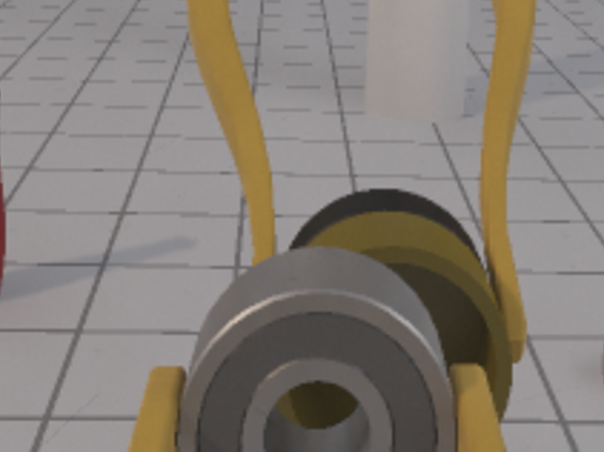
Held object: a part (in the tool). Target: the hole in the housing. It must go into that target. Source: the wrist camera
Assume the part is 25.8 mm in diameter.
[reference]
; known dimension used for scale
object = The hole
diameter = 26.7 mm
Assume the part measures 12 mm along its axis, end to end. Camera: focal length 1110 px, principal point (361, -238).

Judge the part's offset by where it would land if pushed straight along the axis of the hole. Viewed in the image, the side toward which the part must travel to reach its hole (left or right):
Right
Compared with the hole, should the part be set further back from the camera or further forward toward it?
Further back
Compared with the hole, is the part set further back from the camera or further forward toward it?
Further forward
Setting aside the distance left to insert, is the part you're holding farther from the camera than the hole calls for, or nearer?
Nearer
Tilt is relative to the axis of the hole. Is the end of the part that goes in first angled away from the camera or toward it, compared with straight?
away
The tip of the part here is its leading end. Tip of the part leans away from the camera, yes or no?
Yes
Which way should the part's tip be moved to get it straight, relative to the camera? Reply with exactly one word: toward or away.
toward
